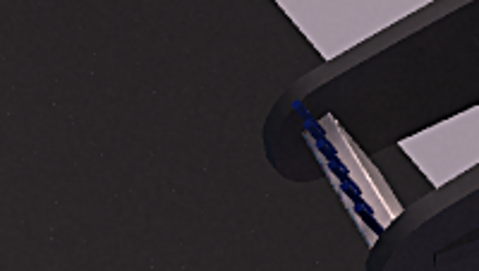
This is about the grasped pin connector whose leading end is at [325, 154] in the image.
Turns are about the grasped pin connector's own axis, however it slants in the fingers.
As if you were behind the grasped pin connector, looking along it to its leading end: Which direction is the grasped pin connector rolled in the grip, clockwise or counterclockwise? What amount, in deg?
7° counterclockwise
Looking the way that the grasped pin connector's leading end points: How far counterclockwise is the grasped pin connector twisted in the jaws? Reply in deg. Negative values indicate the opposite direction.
7
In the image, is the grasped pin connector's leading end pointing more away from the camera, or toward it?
Toward
